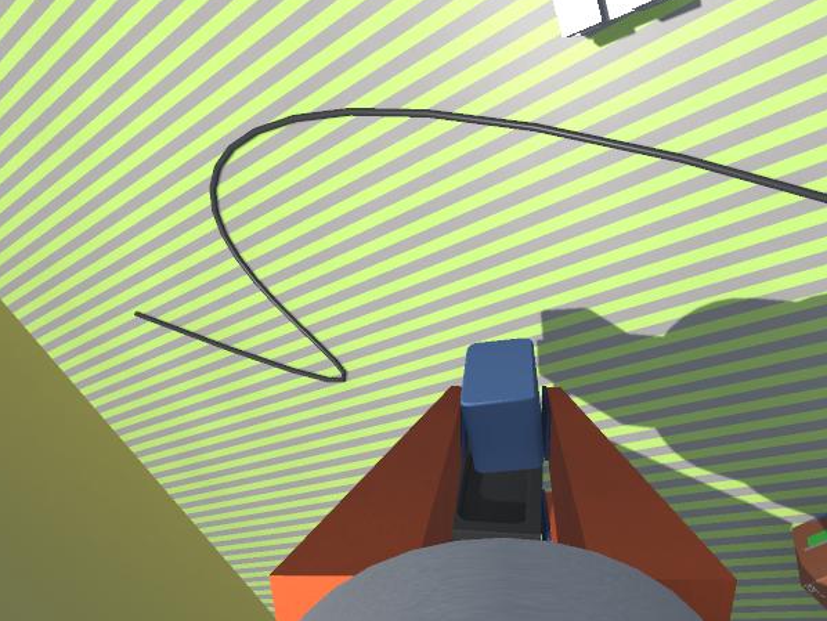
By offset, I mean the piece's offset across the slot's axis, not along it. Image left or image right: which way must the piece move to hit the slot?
Image left
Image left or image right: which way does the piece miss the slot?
Image right
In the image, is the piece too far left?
No
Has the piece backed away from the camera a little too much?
No
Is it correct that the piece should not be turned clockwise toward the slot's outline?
No
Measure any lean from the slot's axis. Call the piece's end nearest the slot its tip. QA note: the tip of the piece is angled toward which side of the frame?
Right
